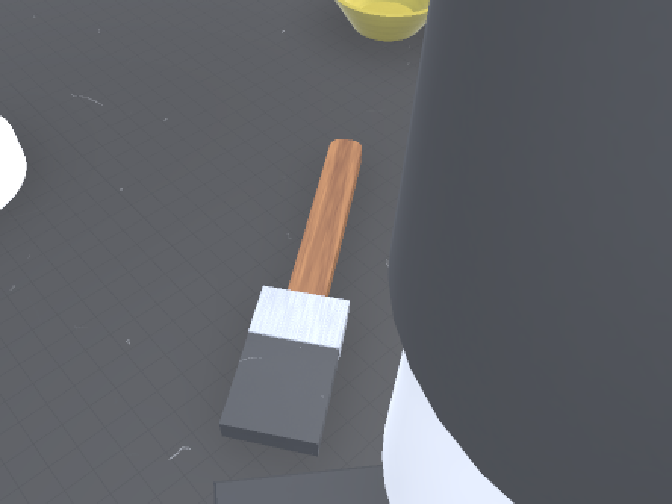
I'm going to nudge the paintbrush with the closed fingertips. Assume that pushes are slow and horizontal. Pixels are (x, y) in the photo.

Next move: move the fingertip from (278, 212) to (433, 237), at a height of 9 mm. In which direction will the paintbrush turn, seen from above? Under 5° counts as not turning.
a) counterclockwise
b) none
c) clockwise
c
